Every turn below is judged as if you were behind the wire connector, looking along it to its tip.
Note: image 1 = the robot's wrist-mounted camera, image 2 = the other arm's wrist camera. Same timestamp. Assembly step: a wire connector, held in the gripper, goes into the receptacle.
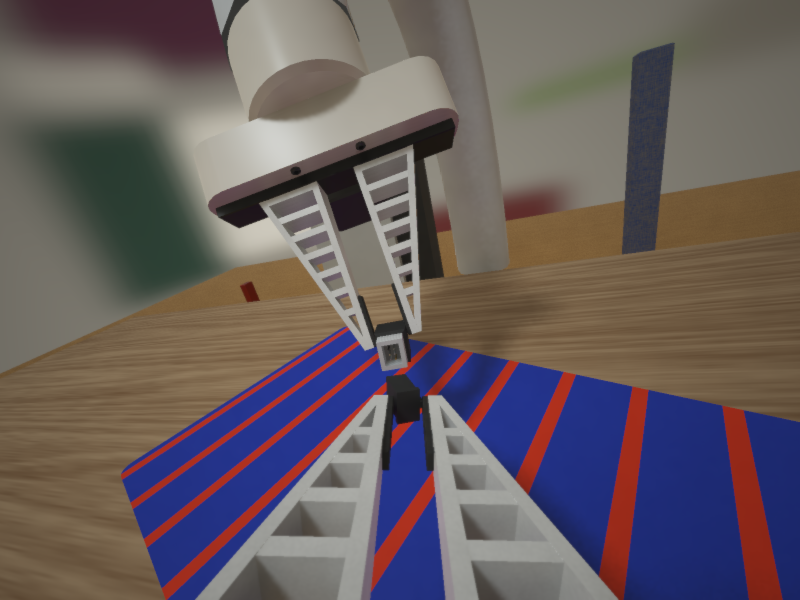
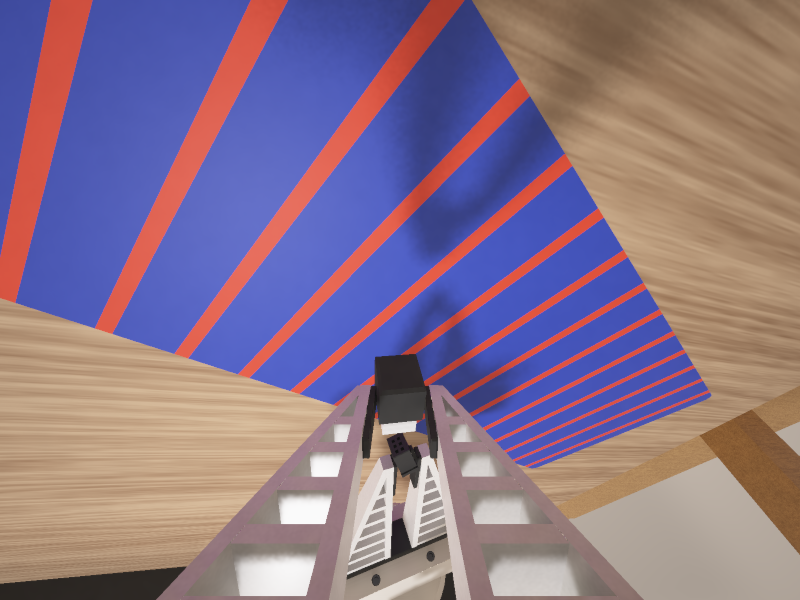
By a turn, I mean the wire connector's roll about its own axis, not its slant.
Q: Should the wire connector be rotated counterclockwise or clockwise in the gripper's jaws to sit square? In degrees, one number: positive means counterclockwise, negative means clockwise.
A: -1

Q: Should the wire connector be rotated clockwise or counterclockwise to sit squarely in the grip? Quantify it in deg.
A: clockwise, 1°
